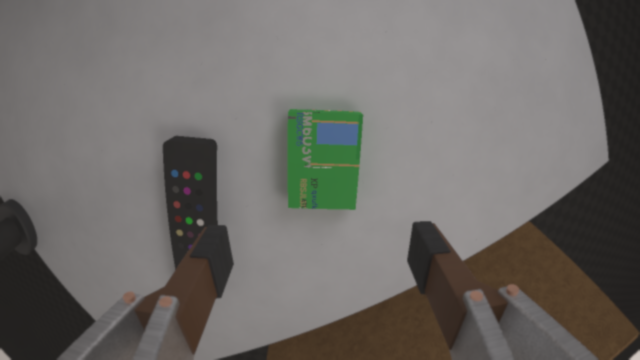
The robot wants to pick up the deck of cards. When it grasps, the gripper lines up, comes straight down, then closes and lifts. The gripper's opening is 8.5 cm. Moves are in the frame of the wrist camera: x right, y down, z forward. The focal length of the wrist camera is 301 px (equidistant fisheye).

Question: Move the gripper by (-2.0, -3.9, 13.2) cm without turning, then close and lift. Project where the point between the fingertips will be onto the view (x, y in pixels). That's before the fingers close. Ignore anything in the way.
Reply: (298, 170)

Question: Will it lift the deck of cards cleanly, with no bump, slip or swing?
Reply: No
